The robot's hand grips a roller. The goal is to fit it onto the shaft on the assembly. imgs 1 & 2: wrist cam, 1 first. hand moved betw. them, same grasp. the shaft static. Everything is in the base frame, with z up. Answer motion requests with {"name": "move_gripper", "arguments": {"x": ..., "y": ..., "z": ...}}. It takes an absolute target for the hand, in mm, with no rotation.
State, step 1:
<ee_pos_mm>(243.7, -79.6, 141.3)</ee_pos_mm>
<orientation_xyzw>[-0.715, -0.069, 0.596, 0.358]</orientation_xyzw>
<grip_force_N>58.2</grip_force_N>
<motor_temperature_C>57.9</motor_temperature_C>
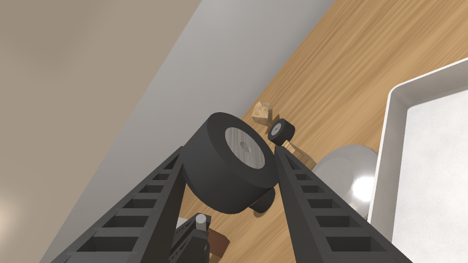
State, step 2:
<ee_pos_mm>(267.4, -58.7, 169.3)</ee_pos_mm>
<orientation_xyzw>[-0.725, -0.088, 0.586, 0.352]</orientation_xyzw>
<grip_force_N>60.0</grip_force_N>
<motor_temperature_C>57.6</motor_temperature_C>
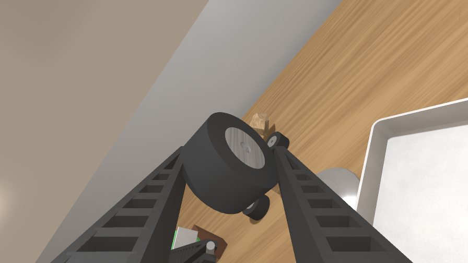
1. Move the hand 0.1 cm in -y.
{"name": "move_gripper", "arguments": {"x": 267.4, "y": -59.7, "z": 169.3}}

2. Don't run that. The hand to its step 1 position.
{"name": "move_gripper", "arguments": {"x": 243.7, "y": -79.6, "z": 141.3}}
